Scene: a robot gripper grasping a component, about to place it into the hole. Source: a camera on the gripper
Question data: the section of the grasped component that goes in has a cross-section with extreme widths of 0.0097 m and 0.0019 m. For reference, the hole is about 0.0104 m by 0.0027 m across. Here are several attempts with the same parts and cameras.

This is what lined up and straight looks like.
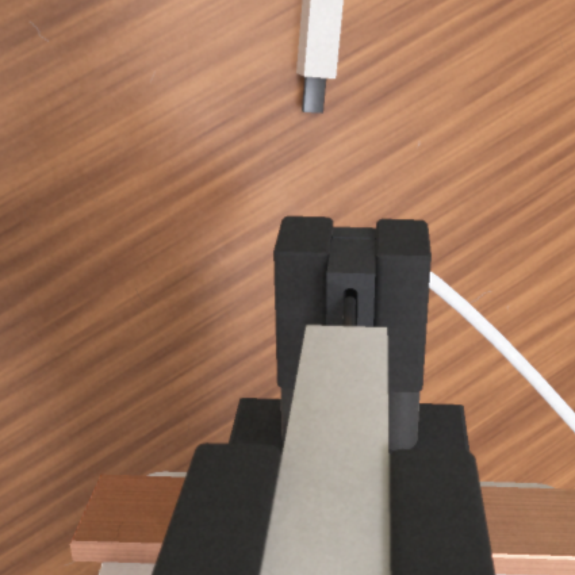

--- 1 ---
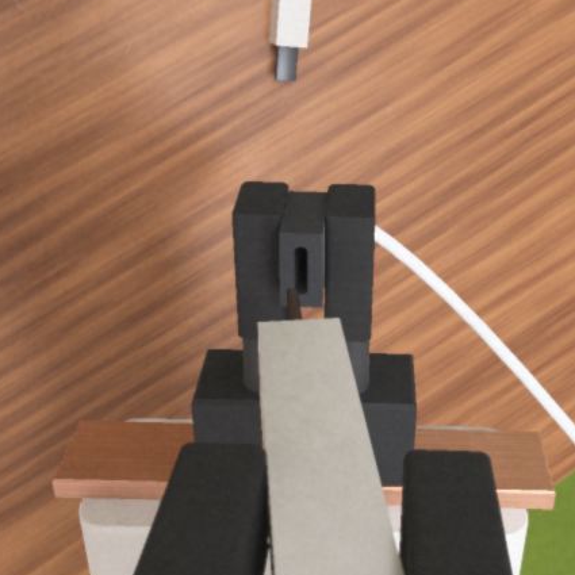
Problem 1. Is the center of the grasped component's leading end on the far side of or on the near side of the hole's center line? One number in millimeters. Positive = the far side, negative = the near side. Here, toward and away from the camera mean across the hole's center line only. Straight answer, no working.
-2.0

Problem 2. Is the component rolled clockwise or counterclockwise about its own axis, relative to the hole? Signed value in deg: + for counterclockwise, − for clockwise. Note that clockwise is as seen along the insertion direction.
0

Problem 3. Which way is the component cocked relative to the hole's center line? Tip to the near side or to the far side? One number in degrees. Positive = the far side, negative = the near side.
+2

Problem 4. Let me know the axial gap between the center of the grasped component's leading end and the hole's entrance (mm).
20.2 mm

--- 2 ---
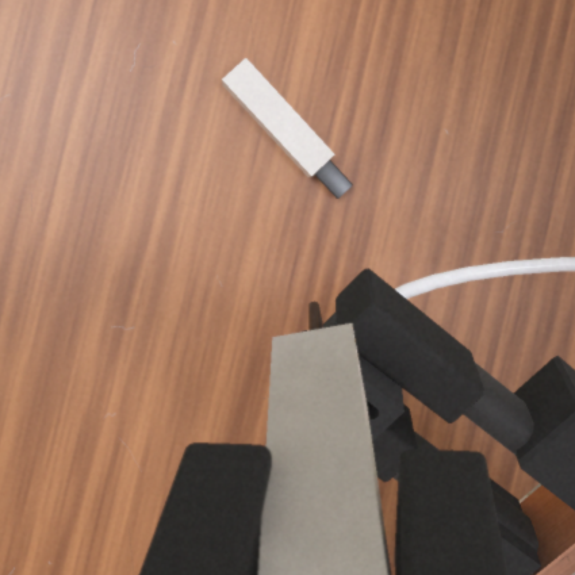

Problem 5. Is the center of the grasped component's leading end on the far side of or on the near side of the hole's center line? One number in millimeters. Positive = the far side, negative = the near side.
-15.0

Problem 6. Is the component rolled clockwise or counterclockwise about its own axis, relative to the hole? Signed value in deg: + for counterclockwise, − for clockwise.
-38

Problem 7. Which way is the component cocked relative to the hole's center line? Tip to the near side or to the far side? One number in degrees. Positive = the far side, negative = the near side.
0

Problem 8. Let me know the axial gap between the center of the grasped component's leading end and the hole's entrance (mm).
0.3 mm

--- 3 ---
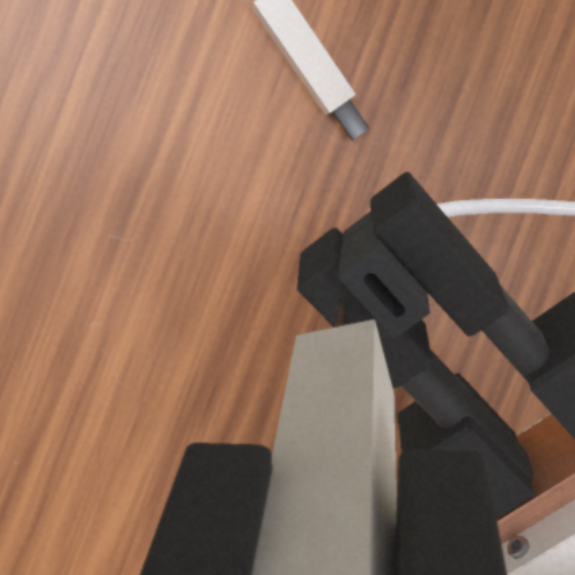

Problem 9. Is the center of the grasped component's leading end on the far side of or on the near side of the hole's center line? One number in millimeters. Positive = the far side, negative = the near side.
+2.4

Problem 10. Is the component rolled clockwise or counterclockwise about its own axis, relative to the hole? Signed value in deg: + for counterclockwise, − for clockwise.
-26

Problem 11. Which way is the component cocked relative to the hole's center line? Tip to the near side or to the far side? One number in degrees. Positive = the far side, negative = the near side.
0

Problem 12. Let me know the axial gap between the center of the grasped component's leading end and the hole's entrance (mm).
6.0 mm

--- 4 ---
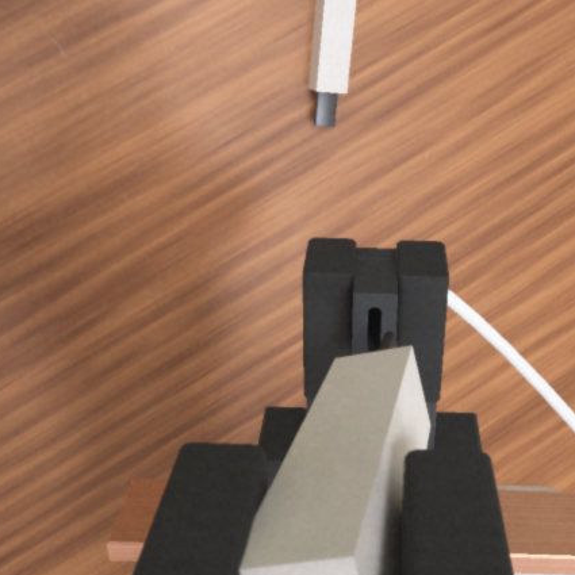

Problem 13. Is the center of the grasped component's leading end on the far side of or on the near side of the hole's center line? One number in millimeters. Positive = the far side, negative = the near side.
-1.7

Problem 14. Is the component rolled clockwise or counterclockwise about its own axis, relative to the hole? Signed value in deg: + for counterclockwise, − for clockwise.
+15

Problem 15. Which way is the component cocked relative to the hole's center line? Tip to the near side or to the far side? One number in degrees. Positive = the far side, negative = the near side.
+8

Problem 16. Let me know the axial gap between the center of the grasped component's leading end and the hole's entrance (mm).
12.5 mm

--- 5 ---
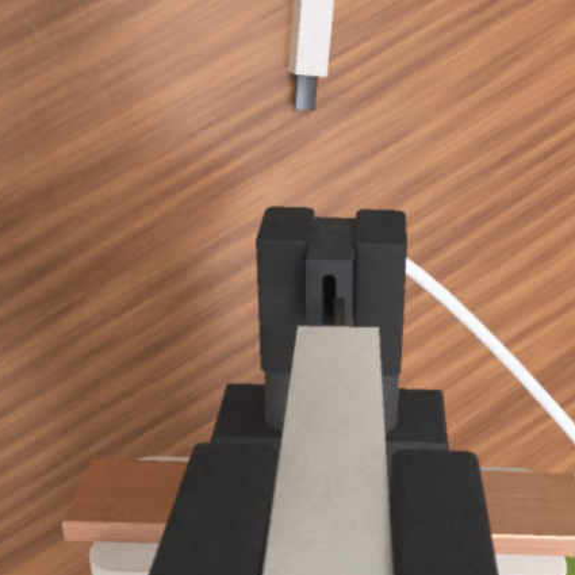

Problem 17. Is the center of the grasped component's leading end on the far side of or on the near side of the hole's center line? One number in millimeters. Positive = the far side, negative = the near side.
-0.6

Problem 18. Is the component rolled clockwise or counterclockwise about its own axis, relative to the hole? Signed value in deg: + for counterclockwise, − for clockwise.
0

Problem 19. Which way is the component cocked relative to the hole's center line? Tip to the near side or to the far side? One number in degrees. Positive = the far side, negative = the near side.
0

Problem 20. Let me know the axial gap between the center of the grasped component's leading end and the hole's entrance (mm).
9.1 mm

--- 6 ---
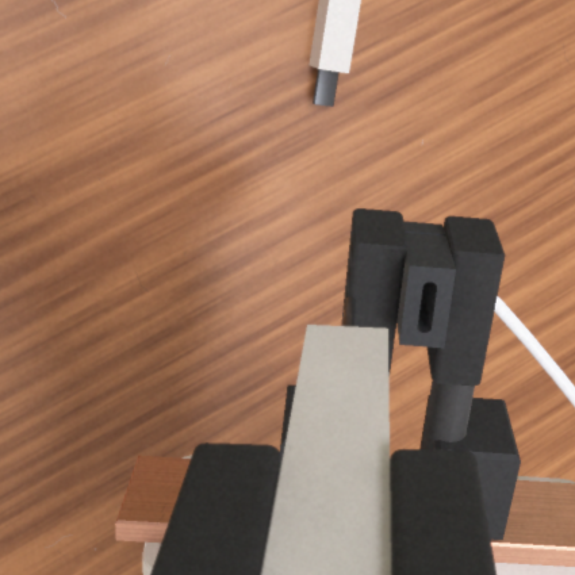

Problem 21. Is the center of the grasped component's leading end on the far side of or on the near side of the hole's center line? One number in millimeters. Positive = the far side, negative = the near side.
-2.2

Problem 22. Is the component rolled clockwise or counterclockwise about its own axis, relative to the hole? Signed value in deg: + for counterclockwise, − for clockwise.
+3

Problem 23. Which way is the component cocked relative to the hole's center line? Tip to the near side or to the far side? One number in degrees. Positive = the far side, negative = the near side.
+1

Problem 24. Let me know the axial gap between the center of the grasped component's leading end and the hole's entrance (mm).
6.2 mm

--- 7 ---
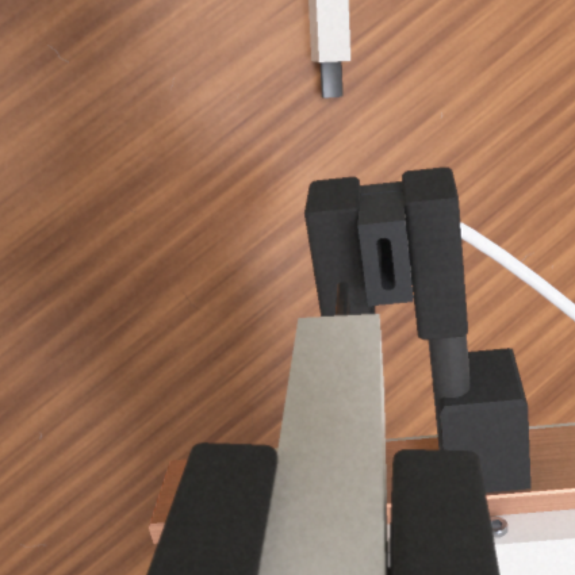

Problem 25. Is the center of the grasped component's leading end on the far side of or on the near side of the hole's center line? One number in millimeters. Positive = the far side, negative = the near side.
+4.6

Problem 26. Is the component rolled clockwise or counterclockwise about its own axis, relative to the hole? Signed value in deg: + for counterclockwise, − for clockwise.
-3

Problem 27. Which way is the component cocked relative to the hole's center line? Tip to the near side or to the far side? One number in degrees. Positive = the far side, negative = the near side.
-3

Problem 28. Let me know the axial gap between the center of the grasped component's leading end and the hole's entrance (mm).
8.2 mm
